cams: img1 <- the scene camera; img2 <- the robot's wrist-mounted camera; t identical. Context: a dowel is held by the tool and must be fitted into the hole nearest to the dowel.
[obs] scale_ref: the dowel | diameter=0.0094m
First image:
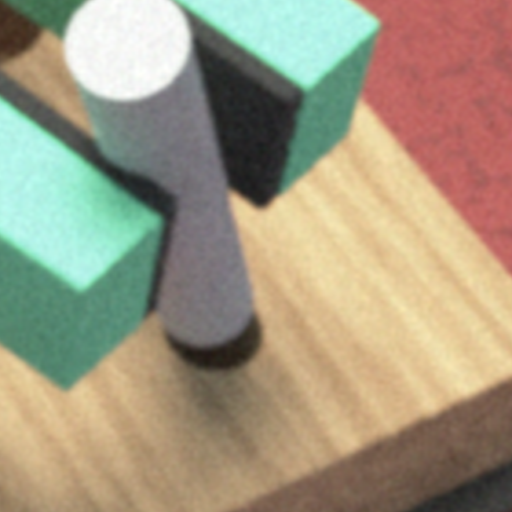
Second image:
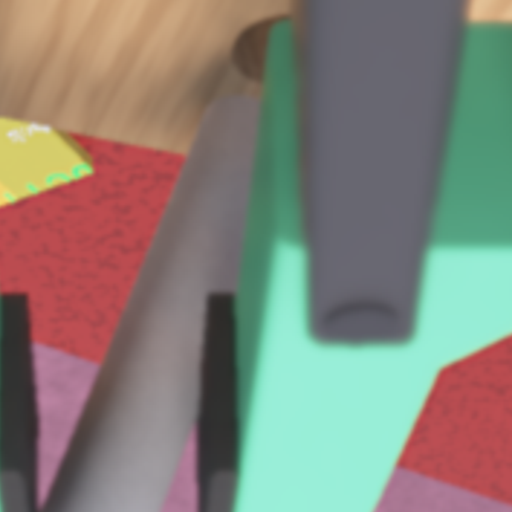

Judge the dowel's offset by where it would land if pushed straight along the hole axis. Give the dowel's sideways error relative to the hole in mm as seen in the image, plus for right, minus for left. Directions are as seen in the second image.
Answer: -3.2 mm
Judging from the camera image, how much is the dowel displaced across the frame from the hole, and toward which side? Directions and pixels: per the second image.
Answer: 3.2 mm toward the left
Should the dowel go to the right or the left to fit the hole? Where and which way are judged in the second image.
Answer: It should go to the right.
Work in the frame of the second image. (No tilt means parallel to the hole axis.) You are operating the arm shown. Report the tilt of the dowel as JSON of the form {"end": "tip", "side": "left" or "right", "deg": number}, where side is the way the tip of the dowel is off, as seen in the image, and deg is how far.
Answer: {"end": "tip", "side": "right", "deg": 19.8}
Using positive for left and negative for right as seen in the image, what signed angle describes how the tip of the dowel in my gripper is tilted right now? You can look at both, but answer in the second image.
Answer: -19.8°
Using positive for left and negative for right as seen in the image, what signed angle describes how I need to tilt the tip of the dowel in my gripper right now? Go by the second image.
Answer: 19.8°
